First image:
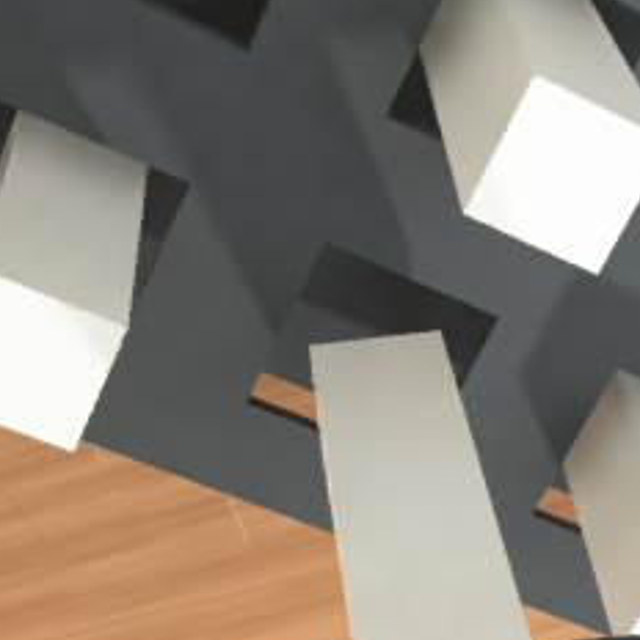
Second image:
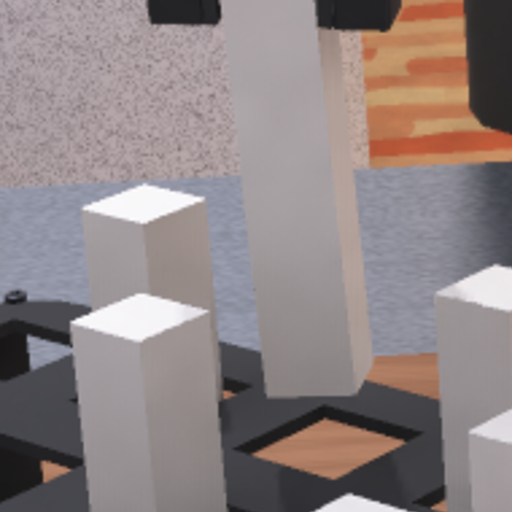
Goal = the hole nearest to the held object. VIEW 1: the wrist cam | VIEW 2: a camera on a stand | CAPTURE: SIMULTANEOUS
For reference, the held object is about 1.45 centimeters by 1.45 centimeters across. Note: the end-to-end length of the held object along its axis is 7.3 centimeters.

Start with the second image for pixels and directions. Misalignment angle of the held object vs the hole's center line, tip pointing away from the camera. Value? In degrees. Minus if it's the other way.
-2
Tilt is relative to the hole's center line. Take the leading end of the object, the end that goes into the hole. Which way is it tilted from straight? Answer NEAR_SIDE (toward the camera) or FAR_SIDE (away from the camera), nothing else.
NEAR_SIDE
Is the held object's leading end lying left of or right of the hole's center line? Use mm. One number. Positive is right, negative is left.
-1
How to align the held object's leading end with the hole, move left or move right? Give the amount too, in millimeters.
Right, 1 mm
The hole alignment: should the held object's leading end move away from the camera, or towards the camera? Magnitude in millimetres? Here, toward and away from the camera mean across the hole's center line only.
Away, 1 mm
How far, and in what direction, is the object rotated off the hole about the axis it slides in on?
31 degrees counterclockwise
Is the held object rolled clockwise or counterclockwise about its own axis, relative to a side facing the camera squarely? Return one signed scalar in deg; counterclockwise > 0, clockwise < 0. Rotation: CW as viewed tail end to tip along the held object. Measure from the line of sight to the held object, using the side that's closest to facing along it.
-14
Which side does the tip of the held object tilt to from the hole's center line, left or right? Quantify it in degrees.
Right, 2 deg
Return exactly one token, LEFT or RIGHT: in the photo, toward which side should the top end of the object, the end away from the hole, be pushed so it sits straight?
RIGHT
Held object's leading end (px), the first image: (381, 395)
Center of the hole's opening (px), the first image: (372, 360)
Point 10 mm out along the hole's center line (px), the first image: (377, 398)
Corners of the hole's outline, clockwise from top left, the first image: (324, 241), (499, 317), (416, 470), (246, 403)
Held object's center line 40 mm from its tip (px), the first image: (423, 589)
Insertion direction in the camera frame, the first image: [-0.14, -0.54, 0.83]
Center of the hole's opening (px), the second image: (328, 441)
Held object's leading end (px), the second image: (320, 381)
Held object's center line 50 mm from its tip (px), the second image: (287, 79)
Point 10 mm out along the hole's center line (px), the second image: (324, 383)
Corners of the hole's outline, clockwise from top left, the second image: (231, 449), (324, 404), (425, 432), (333, 479)
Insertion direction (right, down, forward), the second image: [0.04, 0.93, 0.36]
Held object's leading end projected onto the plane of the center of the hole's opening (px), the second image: (325, 442)
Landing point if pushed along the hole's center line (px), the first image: (375, 354)
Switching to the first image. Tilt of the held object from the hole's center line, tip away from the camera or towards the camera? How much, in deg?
Towards, 1 deg
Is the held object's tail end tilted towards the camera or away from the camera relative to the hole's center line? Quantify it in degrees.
Away, 1 deg
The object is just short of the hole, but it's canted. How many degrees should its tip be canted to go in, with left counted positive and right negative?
-2°
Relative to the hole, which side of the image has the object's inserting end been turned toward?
Left
